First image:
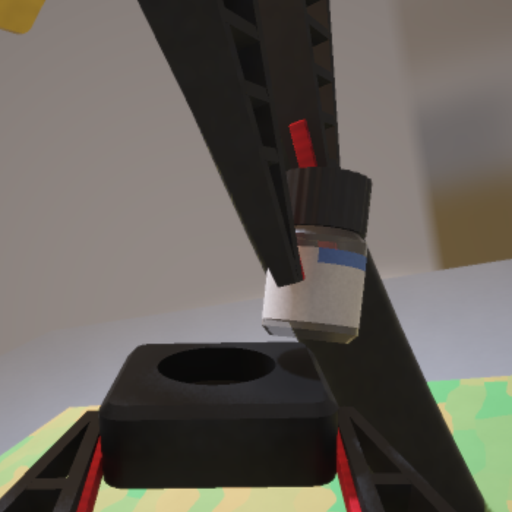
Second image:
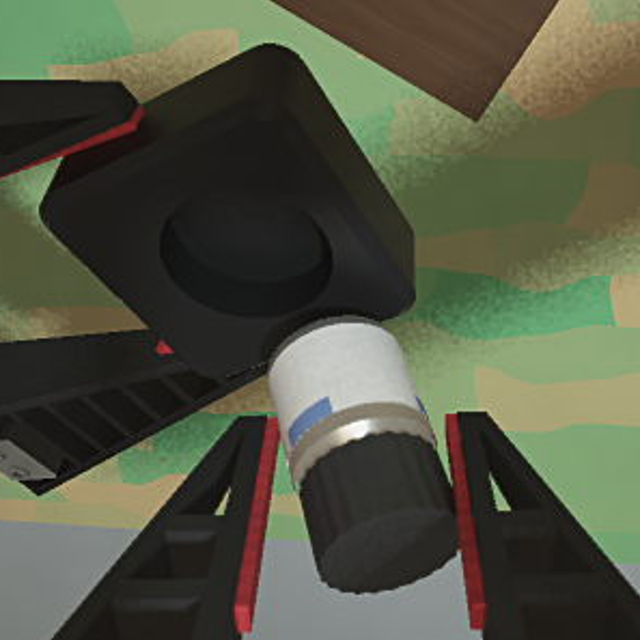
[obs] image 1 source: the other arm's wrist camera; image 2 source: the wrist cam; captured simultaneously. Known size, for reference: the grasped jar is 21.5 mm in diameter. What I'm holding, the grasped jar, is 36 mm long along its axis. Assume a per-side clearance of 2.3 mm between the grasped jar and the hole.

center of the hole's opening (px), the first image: (216, 364)
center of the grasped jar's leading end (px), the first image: (308, 339)
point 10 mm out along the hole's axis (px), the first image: (215, 320)
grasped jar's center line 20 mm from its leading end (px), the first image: (317, 250)
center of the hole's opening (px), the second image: (246, 258)
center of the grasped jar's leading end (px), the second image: (331, 356)
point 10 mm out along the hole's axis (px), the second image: (237, 305)
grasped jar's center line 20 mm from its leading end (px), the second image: (362, 456)
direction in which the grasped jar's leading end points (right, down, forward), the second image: [-0.25, -0.68, 0.69]
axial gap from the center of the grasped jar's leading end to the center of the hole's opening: 5 mm
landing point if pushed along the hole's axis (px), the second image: (332, 335)
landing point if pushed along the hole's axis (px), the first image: (307, 358)
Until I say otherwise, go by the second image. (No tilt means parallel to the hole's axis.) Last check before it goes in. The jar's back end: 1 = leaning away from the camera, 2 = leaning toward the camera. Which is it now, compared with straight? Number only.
2
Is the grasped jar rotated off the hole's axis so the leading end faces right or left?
left
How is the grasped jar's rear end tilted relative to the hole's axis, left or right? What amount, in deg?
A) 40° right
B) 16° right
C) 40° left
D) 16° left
B
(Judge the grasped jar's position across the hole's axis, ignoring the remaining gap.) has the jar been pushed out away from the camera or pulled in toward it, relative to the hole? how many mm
pushed out away from the camera, 14 mm
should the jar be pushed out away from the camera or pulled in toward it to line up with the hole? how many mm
pulled in toward the camera, 14 mm
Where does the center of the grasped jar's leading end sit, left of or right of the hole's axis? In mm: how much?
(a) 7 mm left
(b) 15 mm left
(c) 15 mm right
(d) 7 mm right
c
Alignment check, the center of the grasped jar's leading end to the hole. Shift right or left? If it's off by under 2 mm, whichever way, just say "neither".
left
